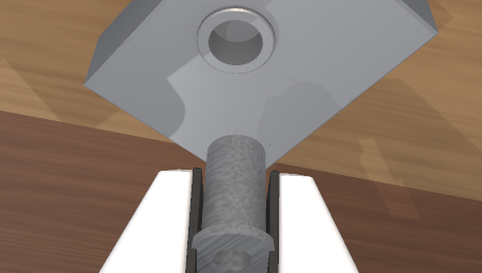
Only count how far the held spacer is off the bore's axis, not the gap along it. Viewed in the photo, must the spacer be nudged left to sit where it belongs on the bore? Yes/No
Yes

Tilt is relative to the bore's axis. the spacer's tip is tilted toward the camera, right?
yes

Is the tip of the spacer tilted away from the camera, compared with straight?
No
